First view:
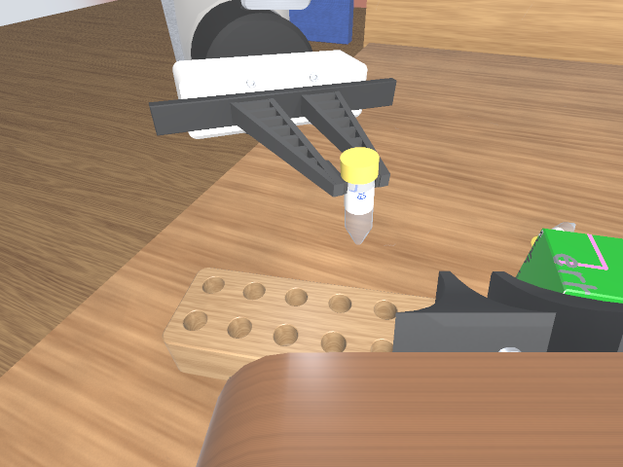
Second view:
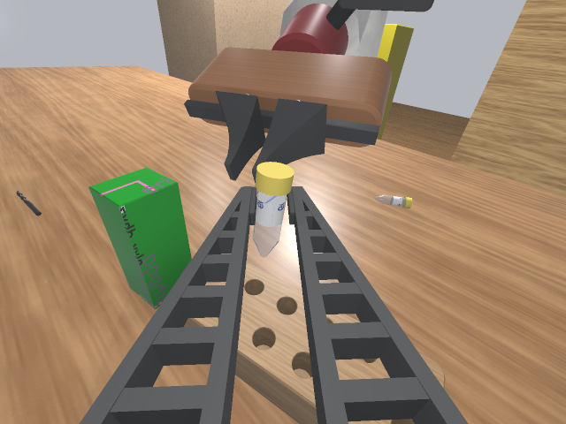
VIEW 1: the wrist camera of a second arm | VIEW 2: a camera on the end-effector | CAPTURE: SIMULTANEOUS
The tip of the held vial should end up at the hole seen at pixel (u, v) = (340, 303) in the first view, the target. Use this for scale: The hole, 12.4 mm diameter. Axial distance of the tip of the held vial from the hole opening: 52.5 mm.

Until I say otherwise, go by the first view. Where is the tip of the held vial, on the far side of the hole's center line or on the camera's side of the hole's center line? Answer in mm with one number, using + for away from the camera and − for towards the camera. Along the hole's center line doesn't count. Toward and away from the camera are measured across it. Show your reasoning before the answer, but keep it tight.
The first view: leading end at [358, 242], hole at [340, 303]
The second view: leading end at [263, 255], hole at [263, 338]
Let g be the gap along the axis, d the offset away from the first view's camera, and s the offset to the right in the first view
s ≈ 6.4 mm
In the first view it looks 26.2 mm out along the axis: 0.61 g + 0.79 d - 0.02 s = 26.2
In the second view it looks 33.5 mm out along the axis: 0.48 g - 0.77 d + 0.42 s = 33.5
Solving: g = 52.6 mm, d = -7.3 mm
Final answer: -7.3

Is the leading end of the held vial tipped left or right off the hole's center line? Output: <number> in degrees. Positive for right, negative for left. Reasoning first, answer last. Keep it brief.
Leading end at [358, 242]
30 mm back along its center line: [359, 185]
If it were straight, that would be at [363, 184]
The difference has a component of 4.8 px left
At about 2.69 px/mm, that's 4.8 / 2.69 = 1.8 mm
Its rear end leans asin(1.8 / 30) = 3° that way, so its leading end points right
Final answer: 3

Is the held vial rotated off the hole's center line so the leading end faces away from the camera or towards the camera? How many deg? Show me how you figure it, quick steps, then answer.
If it were straight, the held vial would be seen about 47° from end-on
It's seen about 45° from end-on
Its rear end leans 47 - 45 = 2° towards the camera, so its leading end points away from the camera
Final answer: Away, 2 degrees
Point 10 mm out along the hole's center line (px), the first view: [340, 291]
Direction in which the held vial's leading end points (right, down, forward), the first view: [0.08, 0.72, 0.69]
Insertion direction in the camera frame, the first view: [0.02, 0.75, 0.66]
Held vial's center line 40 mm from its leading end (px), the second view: [274, 175]
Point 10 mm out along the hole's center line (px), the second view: [264, 327]
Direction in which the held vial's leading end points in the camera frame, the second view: [-0.14, 0.82, 0.56]
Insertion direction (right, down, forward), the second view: [-0.07, 0.82, 0.57]
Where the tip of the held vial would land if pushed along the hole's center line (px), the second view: [260, 322]
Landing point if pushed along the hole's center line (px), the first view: [351, 315]
